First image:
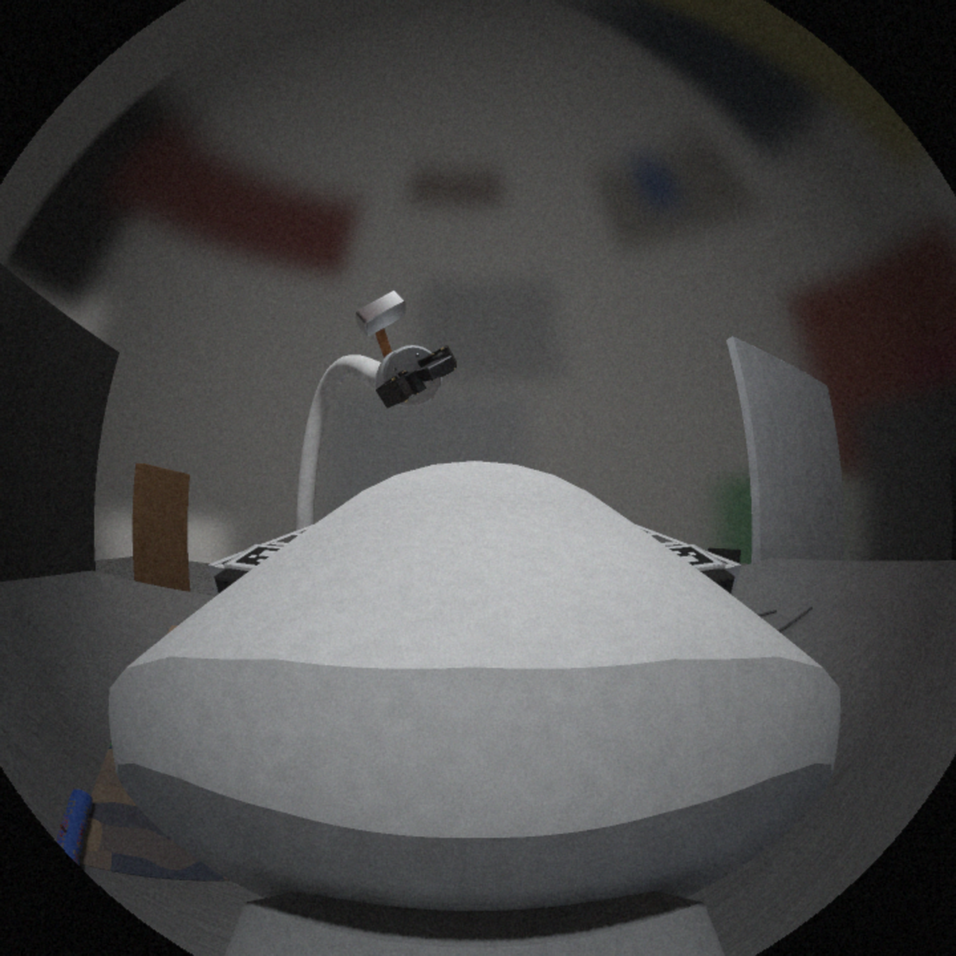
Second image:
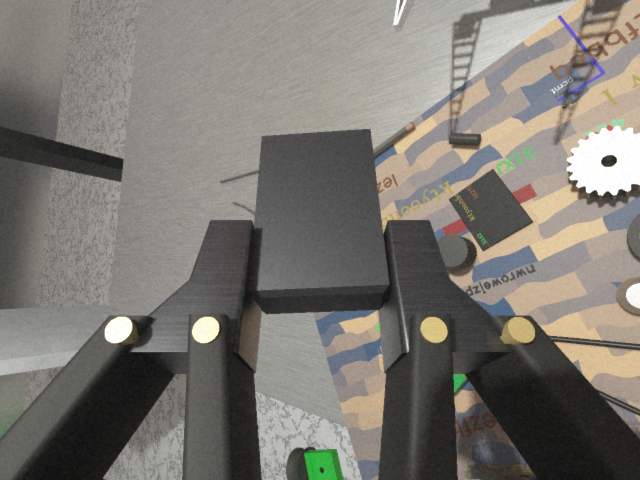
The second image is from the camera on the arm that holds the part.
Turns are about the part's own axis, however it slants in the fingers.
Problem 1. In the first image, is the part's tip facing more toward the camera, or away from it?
Toward
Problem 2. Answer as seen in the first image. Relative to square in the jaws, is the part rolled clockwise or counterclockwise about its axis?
Clockwise
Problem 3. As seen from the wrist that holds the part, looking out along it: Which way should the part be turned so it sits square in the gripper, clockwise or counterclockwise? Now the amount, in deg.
4.1° clockwise
